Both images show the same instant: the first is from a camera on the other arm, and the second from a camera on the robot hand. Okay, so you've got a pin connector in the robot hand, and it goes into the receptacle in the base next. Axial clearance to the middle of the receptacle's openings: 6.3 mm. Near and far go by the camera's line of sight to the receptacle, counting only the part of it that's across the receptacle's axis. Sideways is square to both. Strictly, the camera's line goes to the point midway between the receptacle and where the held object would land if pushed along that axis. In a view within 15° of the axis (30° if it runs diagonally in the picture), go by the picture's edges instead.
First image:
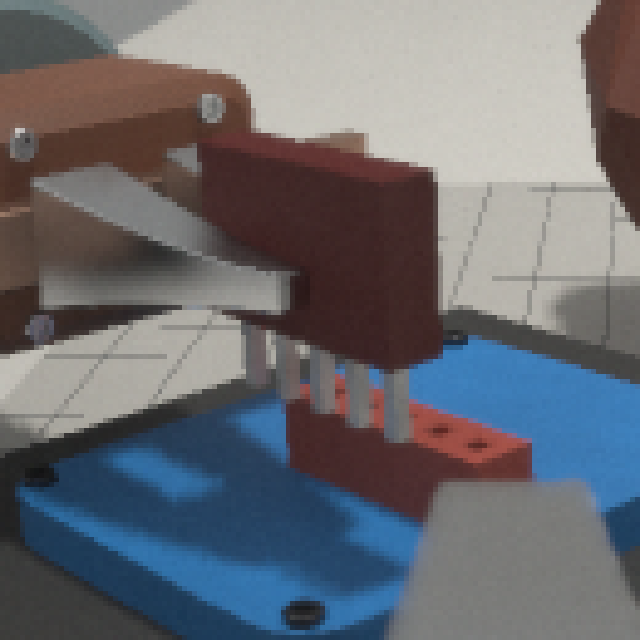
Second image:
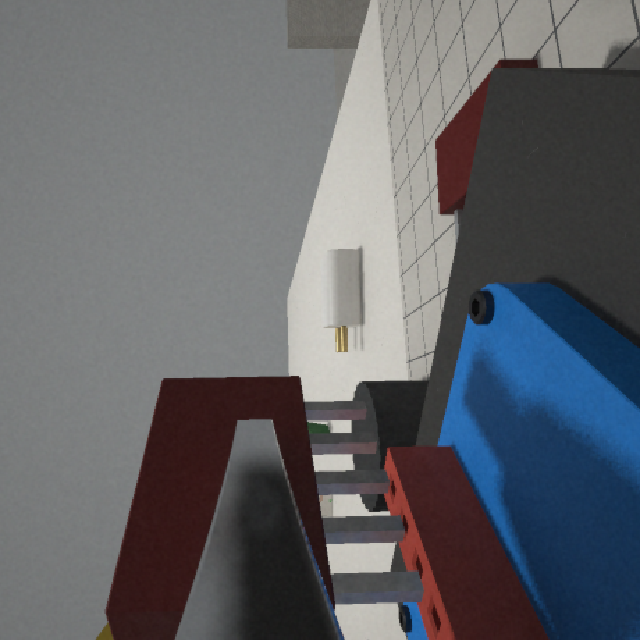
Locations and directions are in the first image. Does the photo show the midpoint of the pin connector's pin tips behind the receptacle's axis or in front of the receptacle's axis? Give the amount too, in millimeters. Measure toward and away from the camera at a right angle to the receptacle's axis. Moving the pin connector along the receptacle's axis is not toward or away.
In front, 12 mm

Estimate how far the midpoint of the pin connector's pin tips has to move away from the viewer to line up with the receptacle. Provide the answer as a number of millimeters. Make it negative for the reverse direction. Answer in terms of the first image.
12

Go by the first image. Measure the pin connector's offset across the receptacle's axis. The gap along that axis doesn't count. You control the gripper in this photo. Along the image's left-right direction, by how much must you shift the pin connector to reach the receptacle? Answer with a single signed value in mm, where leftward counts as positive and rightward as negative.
-11 mm

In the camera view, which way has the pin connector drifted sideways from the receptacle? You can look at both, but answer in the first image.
To the left

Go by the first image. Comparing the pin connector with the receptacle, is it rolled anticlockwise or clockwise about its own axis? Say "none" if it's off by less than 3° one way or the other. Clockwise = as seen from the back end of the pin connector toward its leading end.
none

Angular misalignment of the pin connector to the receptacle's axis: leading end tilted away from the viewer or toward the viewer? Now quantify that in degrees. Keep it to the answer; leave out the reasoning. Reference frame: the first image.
Toward, 1°
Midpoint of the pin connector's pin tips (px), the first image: (324, 410)
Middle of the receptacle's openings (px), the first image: (401, 416)
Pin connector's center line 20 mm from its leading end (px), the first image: (316, 271)
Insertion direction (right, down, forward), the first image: [0.02, 0.94, 0.35]
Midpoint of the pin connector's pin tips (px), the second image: (386, 481)
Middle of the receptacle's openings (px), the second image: (417, 566)
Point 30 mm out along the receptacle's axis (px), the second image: (231, 569)
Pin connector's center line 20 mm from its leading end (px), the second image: (253, 484)
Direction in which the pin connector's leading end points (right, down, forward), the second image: [1.00, -0.02, 0.02]
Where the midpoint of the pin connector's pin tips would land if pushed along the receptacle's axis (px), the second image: (428, 480)
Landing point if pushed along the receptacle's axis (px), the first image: (327, 452)
